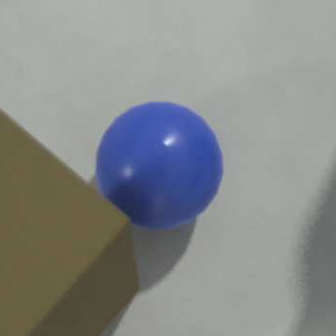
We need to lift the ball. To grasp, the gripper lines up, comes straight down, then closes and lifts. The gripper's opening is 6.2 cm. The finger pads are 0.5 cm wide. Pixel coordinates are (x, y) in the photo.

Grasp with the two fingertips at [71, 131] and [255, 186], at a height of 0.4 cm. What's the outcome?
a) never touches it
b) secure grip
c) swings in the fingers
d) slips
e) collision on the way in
b
